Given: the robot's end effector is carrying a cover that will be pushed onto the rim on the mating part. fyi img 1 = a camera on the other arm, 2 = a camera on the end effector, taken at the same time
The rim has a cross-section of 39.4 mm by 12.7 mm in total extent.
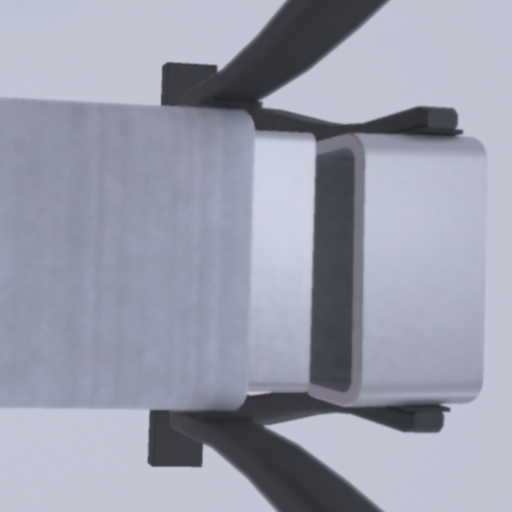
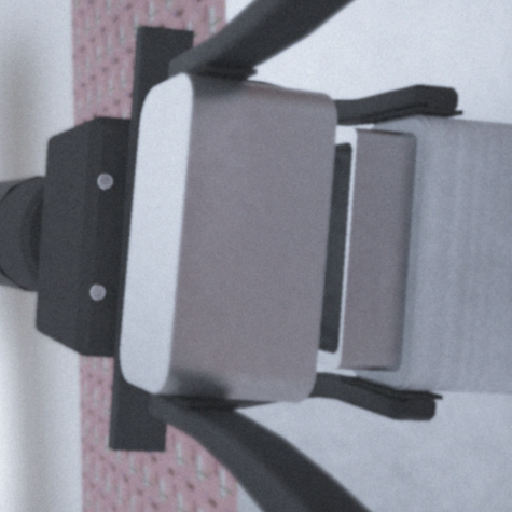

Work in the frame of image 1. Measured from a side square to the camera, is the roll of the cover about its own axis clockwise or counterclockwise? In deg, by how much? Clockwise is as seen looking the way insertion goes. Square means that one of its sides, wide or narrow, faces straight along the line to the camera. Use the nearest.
counterclockwise, 1°
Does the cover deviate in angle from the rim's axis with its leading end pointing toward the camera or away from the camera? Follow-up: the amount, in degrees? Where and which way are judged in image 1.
toward, 2°
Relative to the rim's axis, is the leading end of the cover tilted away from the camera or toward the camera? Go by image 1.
toward
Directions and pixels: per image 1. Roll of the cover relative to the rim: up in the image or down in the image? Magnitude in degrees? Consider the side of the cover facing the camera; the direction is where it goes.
down, 2°
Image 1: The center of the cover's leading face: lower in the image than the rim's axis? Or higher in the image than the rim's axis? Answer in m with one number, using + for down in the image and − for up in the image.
0.0009
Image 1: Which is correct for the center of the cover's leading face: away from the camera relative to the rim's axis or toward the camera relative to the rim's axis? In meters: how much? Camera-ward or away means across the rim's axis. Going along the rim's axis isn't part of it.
away, 0.0110 m
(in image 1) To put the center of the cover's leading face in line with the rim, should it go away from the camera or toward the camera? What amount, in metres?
toward, 0.0110 m
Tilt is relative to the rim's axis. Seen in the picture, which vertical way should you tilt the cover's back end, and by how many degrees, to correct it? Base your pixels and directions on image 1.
Down, 2°
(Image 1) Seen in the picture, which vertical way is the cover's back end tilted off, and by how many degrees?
Up, 2°
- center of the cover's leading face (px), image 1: [328, 270]
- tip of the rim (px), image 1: [291, 263]
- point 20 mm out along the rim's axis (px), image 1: [410, 267]
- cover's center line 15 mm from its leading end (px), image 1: [407, 270]
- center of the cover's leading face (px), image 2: [290, 247]
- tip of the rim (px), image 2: [326, 247]
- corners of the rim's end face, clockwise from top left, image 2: [313, 134], [357, 125], [340, 370], [297, 358]
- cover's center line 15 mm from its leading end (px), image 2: [198, 237]
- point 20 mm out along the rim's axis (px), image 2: [212, 239]
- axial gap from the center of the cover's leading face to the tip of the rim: 0.0125 m
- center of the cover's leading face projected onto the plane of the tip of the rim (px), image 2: [366, 252]
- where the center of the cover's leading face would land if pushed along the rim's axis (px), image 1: [259, 268]
